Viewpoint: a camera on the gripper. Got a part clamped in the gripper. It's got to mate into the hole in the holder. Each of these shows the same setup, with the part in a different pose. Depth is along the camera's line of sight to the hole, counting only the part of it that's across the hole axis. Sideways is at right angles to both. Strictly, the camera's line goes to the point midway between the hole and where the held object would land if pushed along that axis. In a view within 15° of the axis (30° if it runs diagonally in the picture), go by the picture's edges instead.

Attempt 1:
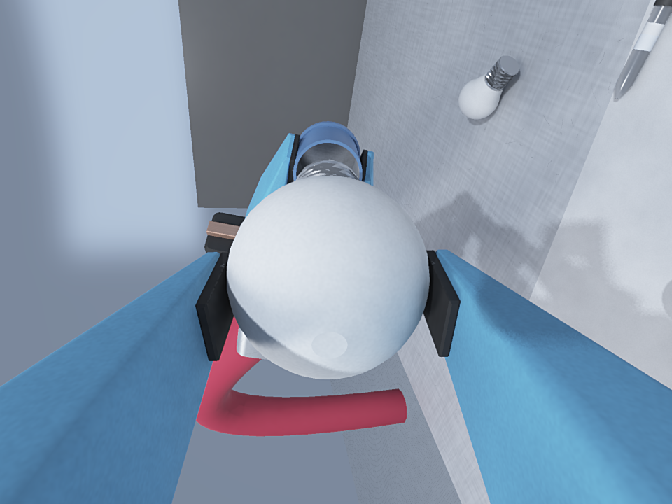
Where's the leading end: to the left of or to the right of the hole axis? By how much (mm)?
0 mm

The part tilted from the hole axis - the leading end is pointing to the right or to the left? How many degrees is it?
0°

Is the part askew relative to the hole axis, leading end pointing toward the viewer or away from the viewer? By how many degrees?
0°

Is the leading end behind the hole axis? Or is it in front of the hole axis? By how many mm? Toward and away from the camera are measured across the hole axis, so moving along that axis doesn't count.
0 mm

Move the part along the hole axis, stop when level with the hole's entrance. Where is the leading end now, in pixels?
(327, 174)

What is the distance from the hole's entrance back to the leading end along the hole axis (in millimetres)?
21 mm

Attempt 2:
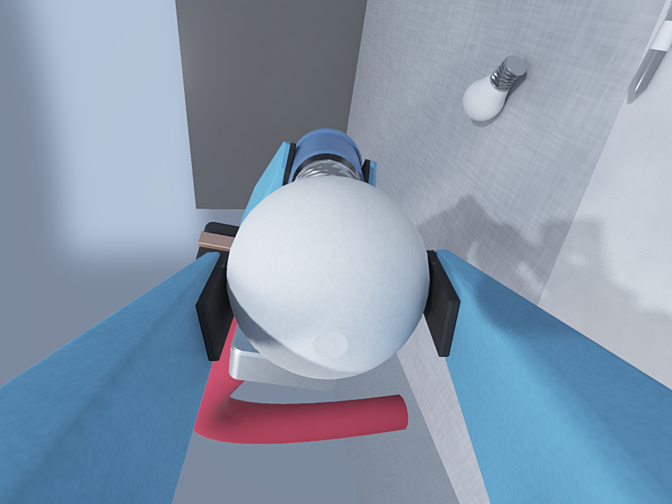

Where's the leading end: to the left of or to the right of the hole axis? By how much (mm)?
0 mm

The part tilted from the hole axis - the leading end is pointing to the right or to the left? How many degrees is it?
0°

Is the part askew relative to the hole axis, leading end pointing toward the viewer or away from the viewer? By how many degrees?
0°

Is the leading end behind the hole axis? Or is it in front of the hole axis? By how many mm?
0 mm

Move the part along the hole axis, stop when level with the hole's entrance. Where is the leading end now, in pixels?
(326, 188)

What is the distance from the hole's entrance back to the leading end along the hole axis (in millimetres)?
5 mm

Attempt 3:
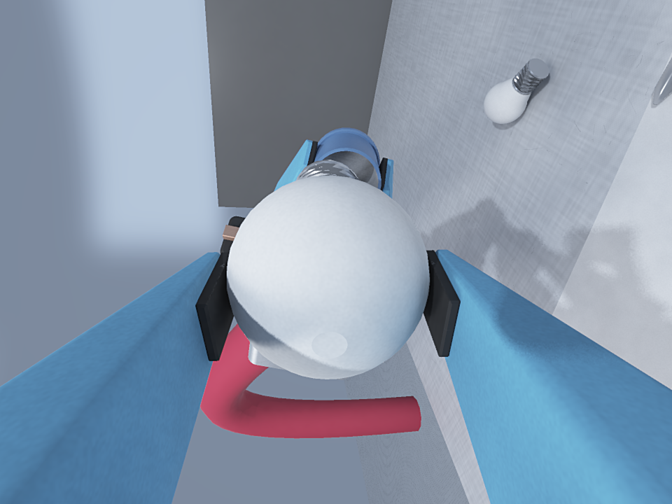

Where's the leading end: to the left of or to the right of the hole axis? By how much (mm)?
left, 6 mm

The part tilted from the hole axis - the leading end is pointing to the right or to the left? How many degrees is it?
left, 3°

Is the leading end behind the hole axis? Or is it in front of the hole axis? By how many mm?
in front, 1 mm

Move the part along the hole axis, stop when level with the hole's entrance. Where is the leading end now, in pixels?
(329, 180)

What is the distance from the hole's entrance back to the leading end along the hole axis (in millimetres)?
15 mm

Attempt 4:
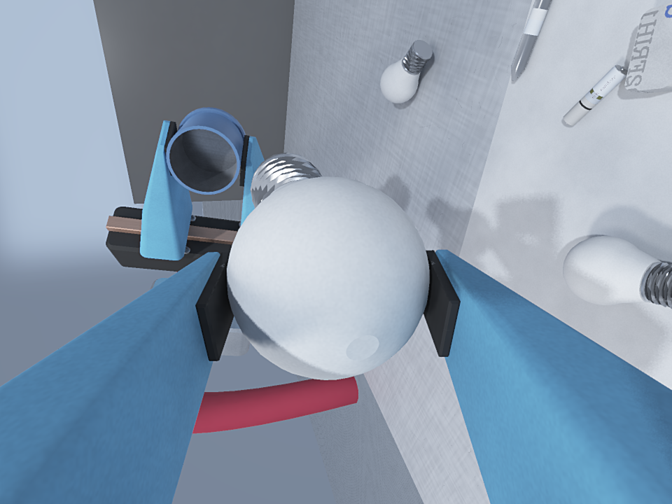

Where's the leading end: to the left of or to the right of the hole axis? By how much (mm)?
right, 32 mm

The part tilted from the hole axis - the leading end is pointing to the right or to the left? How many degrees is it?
left, 9°

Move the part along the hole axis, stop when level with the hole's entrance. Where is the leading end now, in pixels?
(283, 160)

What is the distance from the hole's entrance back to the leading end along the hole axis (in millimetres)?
31 mm

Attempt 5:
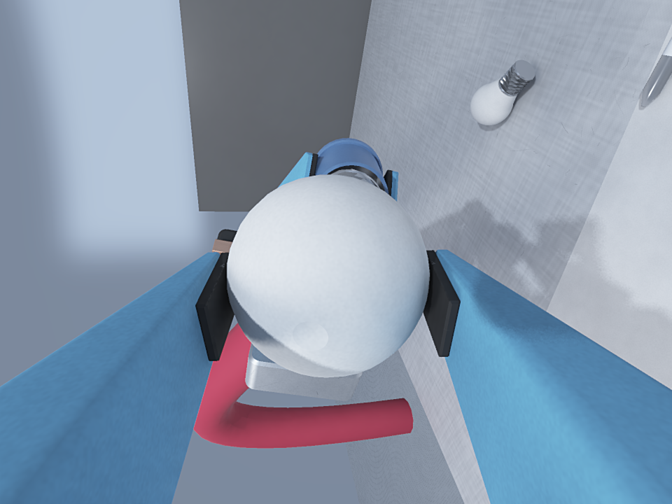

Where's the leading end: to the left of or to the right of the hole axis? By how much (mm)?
0 mm

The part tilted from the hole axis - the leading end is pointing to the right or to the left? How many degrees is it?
right, 8°

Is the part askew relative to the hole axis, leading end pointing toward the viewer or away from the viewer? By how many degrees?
away, 5°

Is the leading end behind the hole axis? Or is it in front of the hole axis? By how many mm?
0 mm

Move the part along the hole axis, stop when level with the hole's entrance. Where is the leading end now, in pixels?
(349, 200)

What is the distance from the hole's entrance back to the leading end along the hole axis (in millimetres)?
2 mm

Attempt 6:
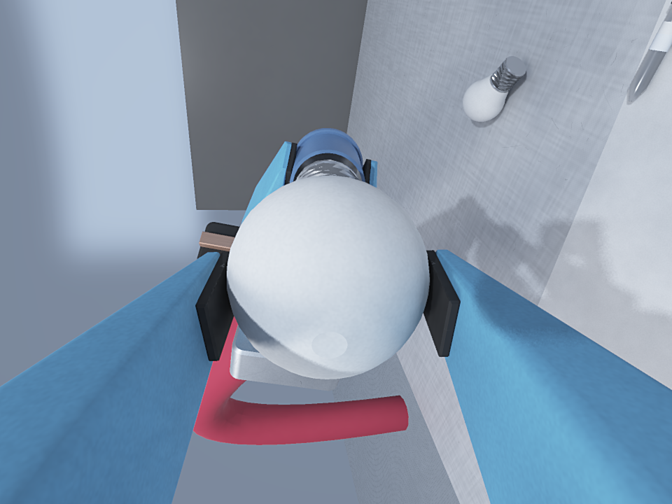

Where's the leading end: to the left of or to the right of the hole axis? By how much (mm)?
0 mm

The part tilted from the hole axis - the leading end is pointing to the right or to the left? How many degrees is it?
0°

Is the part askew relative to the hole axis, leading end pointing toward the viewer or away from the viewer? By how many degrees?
0°

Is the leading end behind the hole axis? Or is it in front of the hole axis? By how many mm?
0 mm

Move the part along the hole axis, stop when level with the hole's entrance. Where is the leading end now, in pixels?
(327, 187)

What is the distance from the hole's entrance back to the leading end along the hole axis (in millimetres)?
6 mm

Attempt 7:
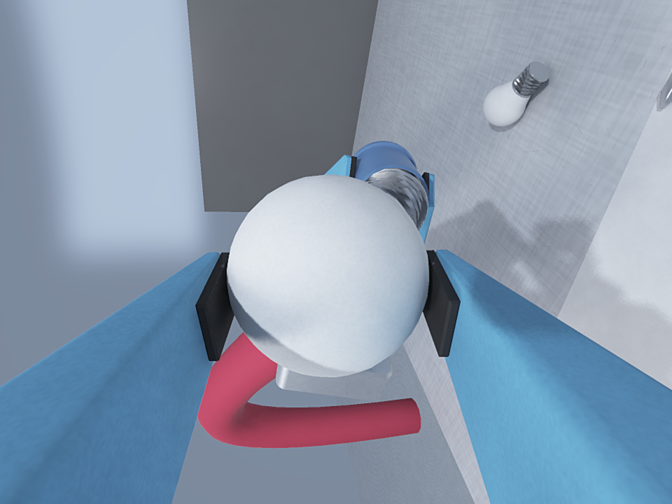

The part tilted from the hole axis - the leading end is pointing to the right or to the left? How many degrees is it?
right, 22°

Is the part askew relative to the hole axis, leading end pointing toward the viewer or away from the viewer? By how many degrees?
away, 14°

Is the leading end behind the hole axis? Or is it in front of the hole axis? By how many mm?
in front, 3 mm

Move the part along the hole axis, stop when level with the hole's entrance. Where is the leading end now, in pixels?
(390, 195)

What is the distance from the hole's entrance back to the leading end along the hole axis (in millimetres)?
7 mm

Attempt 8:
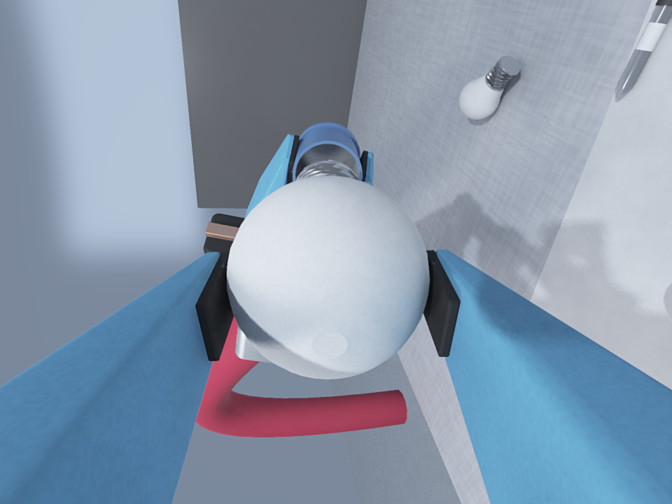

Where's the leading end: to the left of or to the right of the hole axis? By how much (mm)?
0 mm

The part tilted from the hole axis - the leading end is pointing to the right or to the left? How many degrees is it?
0°

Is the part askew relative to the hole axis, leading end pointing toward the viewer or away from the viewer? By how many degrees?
0°

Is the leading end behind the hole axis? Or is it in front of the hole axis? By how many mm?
0 mm

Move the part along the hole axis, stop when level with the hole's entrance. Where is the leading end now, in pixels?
(327, 176)

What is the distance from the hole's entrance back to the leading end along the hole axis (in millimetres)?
19 mm
